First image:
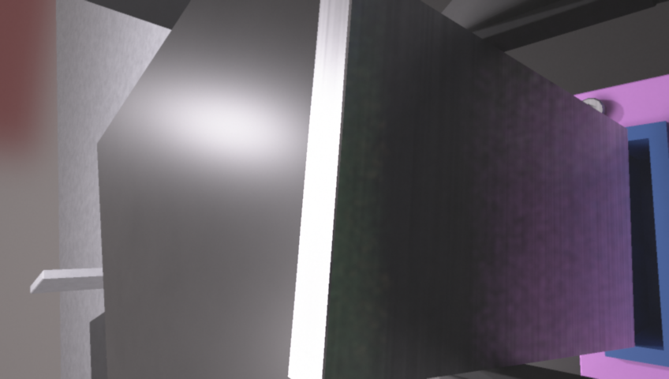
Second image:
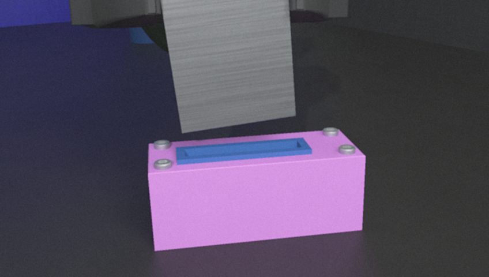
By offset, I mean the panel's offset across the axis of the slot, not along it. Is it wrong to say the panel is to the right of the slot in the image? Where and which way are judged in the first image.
Yes

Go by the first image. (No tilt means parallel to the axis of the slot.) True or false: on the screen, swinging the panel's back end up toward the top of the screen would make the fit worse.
True

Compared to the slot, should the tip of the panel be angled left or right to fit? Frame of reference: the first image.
Left.

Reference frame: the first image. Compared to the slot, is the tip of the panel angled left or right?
Right.

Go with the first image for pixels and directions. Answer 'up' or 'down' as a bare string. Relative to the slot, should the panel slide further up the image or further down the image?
down

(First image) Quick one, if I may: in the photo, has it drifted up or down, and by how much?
Up, 2 mm
